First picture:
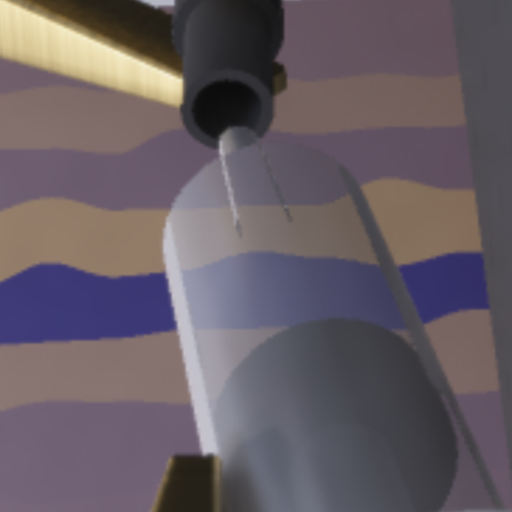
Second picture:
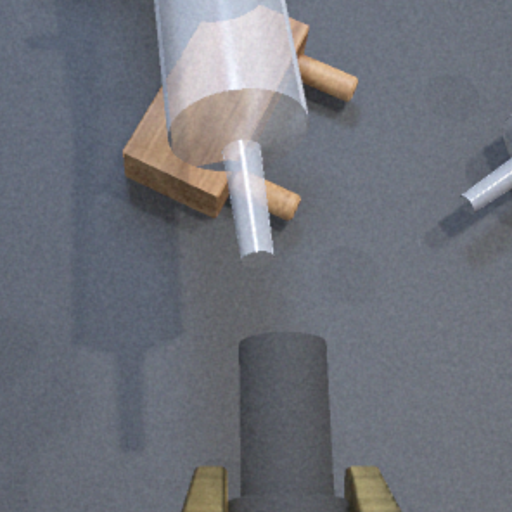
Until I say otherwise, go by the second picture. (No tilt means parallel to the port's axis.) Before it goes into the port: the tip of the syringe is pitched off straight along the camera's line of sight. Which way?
Toward the lens
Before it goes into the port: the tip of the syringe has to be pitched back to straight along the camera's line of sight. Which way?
Away from the lens
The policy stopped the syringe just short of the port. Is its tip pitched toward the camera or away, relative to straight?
Its tip is pitched toward the camera.
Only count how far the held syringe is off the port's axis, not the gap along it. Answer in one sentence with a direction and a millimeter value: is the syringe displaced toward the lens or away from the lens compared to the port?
It is displaced 1.1 mm away from the lens.
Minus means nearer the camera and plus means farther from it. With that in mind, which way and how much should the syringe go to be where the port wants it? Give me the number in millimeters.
-1.1 mm
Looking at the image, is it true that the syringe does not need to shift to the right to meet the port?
No
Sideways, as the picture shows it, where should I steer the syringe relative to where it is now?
Further right
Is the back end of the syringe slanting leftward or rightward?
It slants leftward.
